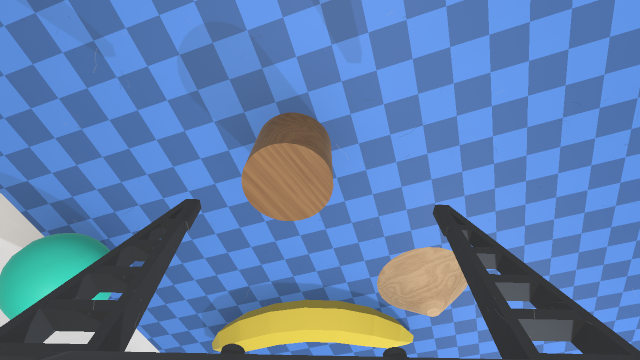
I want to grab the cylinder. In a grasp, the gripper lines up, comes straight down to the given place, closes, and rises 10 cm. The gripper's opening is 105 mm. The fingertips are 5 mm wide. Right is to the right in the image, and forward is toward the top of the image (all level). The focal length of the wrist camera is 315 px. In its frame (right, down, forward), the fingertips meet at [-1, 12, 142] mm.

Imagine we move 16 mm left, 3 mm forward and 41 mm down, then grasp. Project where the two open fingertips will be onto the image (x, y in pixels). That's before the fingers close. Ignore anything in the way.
[196, 156] and [383, 161]

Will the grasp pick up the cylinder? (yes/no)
yes
